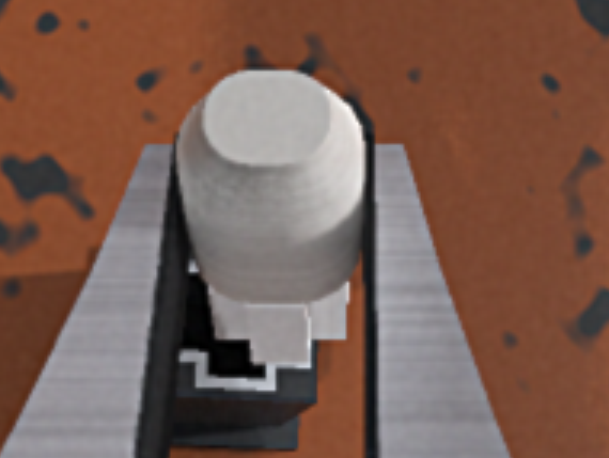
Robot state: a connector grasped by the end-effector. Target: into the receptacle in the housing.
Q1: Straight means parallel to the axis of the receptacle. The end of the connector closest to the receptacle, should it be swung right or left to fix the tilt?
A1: It should be swung left.

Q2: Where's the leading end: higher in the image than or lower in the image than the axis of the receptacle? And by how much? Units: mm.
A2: 0.8 mm lower

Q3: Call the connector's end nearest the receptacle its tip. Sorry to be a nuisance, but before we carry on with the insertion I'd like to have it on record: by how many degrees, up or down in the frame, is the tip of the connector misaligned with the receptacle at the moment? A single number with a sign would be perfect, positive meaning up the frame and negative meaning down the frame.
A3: -9°
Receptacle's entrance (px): (237, 314)
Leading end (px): (282, 303)
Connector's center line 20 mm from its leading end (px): (275, 217)
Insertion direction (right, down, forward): [-0.26, 0.44, 0.86]
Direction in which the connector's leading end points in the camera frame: [0.00, 0.58, 0.81]
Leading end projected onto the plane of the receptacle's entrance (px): (257, 323)
